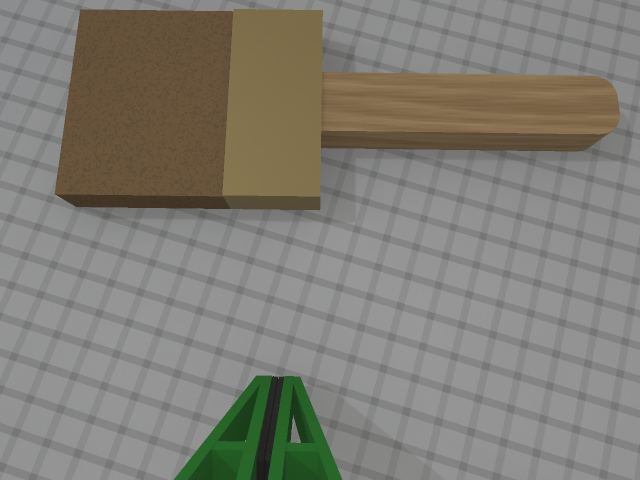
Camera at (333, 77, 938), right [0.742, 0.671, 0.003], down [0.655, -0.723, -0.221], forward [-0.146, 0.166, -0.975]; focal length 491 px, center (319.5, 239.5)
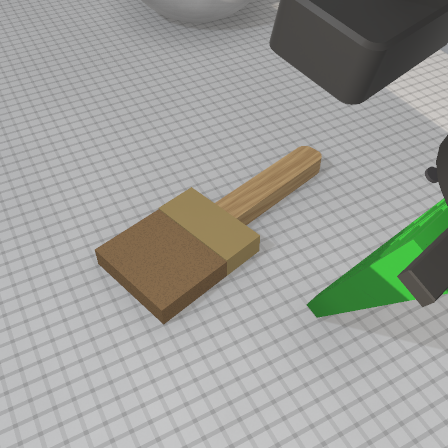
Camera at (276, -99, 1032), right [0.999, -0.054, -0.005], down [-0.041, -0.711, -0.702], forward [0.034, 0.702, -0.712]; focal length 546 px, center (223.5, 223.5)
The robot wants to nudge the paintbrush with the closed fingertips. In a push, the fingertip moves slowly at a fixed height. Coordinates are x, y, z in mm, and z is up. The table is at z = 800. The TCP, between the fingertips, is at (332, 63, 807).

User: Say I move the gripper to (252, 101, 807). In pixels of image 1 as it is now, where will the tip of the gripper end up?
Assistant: (167, 97)

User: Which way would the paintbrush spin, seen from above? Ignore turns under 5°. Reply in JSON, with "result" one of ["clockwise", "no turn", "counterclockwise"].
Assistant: {"result": "clockwise"}
